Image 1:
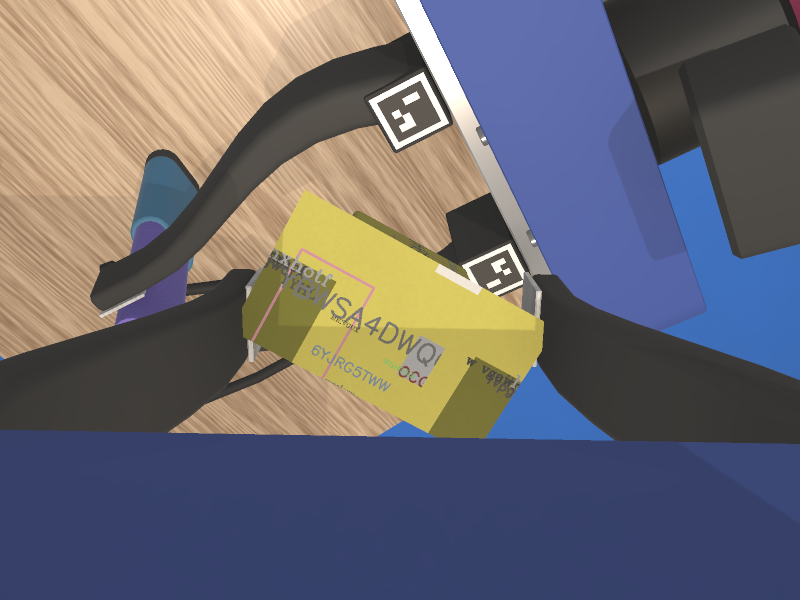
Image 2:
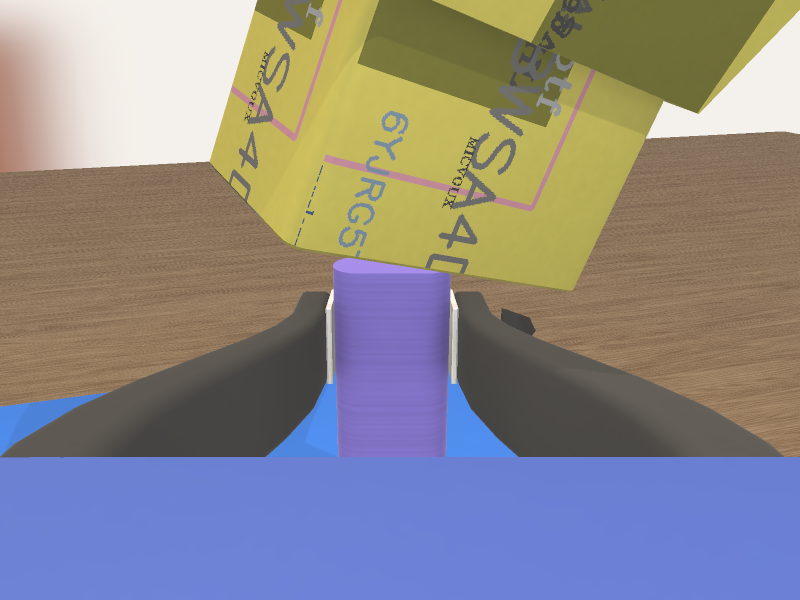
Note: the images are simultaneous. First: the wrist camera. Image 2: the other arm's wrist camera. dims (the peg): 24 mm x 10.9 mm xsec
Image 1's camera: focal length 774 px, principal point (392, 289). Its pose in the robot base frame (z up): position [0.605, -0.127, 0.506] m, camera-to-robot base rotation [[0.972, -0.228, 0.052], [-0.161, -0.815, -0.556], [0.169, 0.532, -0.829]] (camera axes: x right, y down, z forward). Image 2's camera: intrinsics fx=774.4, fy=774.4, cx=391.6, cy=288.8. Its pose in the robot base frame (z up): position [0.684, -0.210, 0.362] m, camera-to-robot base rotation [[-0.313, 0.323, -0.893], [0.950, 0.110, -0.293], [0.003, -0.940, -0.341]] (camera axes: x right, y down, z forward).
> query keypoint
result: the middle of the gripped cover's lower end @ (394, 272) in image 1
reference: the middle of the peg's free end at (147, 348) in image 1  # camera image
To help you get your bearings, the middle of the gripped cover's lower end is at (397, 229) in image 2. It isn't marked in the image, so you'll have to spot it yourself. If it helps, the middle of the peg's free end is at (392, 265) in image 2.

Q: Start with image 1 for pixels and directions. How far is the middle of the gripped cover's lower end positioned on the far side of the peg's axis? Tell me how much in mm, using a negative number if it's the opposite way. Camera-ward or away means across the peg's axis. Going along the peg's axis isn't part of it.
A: -40

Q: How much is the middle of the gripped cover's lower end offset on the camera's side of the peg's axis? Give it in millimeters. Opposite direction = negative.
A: 40

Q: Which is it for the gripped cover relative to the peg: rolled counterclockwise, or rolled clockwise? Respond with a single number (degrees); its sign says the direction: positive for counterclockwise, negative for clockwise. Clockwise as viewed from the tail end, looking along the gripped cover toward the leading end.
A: 32

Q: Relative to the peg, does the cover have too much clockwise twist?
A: No.

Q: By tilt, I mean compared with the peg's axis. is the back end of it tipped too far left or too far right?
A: left

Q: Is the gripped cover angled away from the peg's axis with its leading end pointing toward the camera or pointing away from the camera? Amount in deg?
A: 18° away

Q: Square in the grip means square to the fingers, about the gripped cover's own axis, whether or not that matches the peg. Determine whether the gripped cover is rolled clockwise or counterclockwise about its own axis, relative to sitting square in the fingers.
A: Clockwise
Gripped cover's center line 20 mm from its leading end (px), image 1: (393, 293)
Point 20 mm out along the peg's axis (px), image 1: (140, 391)
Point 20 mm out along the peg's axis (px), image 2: (392, 166)
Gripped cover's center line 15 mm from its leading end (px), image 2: (457, 76)
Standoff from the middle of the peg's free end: 29 mm
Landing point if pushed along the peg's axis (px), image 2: (396, 492)
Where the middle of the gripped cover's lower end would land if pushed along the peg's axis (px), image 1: (376, 219)

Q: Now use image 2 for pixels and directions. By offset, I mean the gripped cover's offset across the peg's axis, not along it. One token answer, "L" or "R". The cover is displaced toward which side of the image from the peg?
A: R
